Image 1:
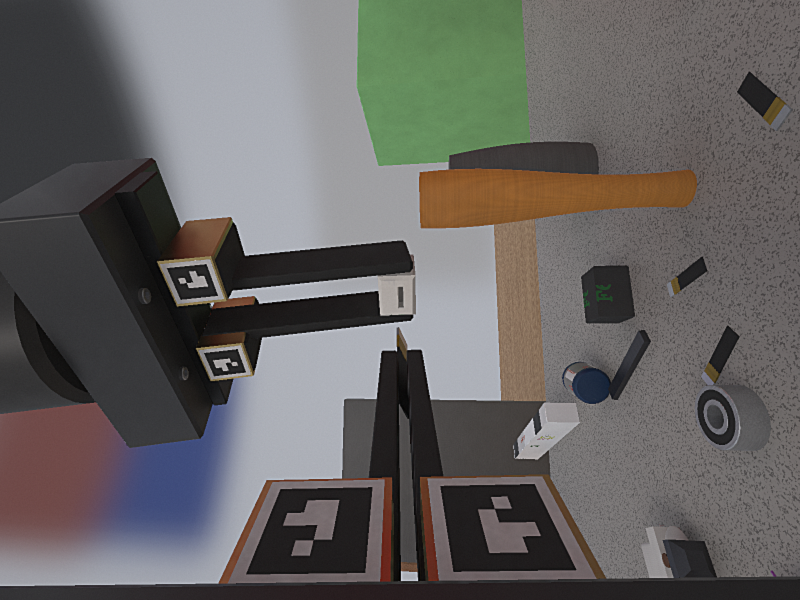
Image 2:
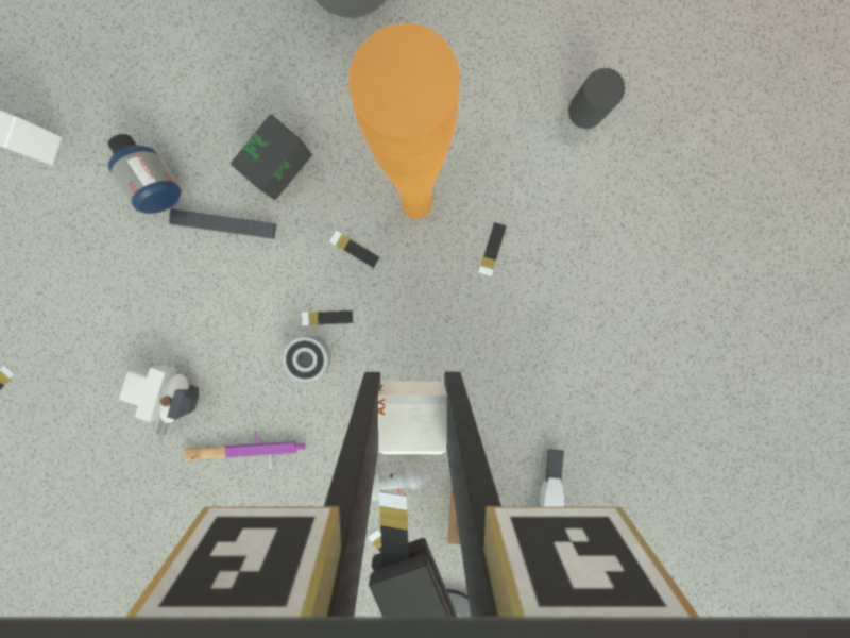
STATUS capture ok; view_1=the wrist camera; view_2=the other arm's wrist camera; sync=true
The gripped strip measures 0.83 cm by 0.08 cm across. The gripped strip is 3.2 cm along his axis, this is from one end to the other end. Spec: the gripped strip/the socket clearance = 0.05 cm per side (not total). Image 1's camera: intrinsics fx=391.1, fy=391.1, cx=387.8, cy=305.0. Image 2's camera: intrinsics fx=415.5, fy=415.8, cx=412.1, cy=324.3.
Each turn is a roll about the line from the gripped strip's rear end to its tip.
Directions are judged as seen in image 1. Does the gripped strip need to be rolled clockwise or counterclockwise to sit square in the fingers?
clockwise
